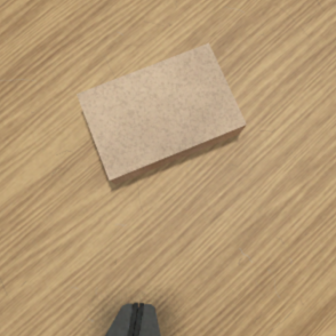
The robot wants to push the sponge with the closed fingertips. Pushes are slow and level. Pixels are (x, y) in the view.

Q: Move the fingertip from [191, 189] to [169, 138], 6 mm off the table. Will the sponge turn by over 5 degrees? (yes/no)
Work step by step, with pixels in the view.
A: In the view, it goes mostly up.
The center of mass is at [161, 114].
The push's line passes through the center of mass.
Pushing up, through the center of mass, slides it with almost no turn.
Answer: no
